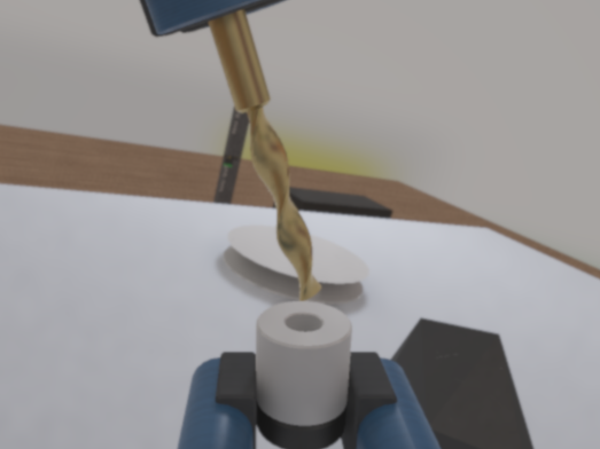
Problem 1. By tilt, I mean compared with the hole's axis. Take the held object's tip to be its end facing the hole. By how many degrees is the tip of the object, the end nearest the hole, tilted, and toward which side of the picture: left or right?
17° to the right
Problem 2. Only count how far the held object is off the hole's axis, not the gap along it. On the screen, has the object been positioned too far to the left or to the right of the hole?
It has been positioned too far to the right.
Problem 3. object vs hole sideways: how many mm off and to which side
1 mm, right
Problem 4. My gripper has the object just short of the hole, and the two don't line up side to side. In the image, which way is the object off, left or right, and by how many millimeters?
Right, 1 mm
